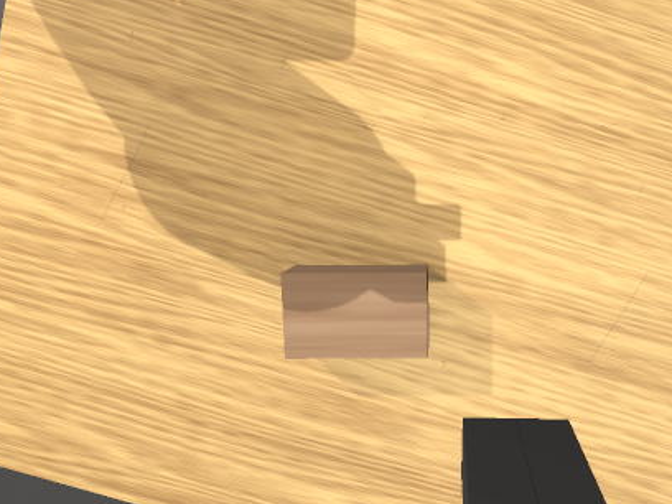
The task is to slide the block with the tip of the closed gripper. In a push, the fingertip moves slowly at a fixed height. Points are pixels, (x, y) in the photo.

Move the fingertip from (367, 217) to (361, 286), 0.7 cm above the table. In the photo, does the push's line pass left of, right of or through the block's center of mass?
Through it

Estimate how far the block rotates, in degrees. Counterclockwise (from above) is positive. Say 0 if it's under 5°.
0
